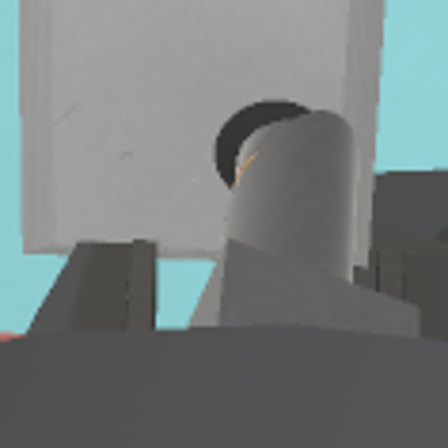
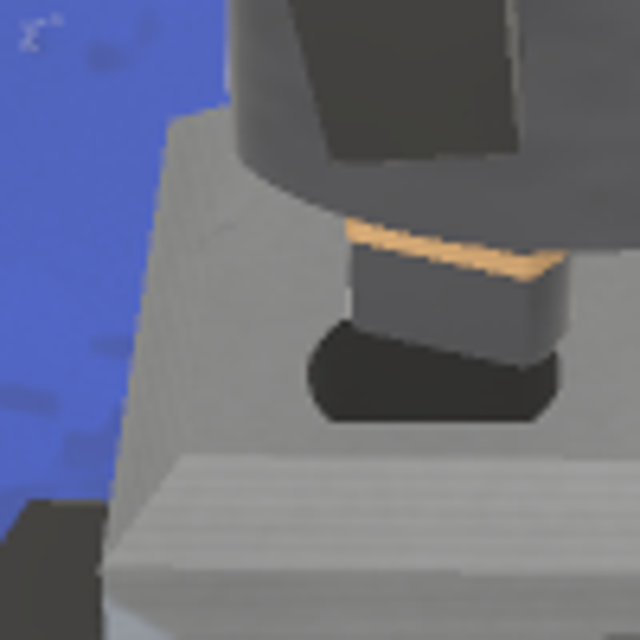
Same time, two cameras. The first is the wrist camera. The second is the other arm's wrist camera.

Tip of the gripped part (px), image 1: x=291, y=165
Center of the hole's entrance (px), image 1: x=275, y=154
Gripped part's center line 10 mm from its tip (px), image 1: x=285, y=251
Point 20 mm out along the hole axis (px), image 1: x=273, y=330
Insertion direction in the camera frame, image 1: [0.04, -0.48, 0.87]
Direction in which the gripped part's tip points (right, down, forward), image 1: [0.07, -0.48, 0.87]
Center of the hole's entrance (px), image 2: x=434, y=371
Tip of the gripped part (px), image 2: x=463, y=314
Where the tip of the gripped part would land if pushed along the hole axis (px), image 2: x=464, y=392
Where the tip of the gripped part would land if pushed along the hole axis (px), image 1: x=291, y=141

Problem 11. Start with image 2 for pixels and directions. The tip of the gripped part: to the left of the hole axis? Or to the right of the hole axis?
Right

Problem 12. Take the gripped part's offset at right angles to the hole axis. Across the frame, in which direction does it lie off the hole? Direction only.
right

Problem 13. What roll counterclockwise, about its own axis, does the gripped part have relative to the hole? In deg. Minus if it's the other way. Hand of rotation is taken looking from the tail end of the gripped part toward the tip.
-20

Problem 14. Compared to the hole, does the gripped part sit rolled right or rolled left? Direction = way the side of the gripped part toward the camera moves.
Left

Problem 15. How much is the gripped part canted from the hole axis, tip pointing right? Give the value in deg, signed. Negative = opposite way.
0

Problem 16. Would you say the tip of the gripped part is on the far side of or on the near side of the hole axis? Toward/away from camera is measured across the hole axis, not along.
Near side

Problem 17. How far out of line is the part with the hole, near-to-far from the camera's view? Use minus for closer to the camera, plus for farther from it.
-1.0 mm
